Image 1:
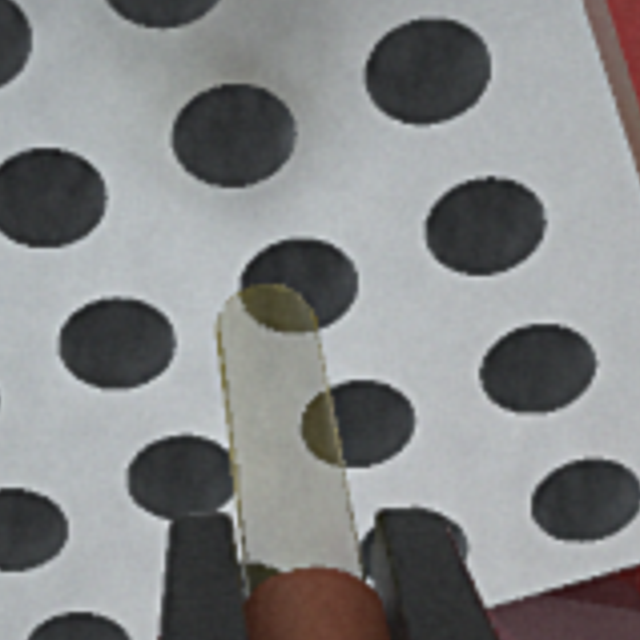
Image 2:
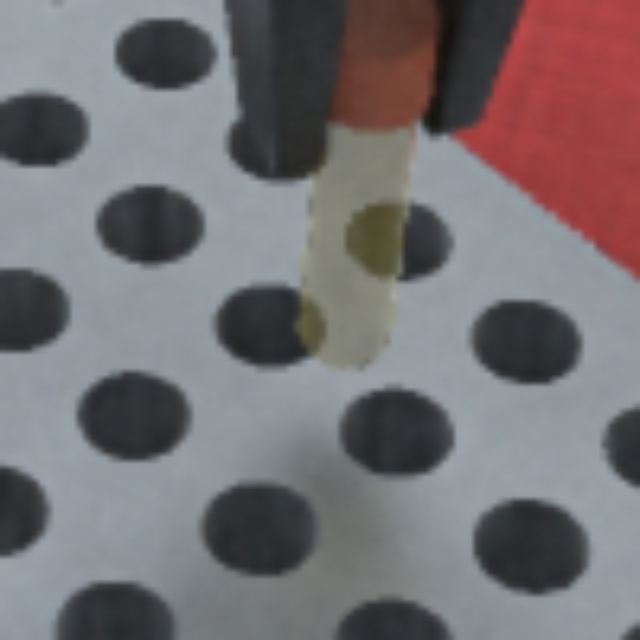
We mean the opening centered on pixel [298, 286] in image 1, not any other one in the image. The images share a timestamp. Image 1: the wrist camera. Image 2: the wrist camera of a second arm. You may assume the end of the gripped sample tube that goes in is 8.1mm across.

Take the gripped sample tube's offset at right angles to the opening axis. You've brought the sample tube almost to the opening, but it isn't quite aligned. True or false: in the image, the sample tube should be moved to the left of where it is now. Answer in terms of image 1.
False
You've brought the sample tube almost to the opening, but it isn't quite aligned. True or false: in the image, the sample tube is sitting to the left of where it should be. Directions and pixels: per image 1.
True
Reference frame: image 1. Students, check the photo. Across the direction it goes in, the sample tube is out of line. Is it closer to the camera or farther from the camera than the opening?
Closer
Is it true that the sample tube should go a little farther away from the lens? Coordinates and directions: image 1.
Yes
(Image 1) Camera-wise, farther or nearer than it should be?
Nearer
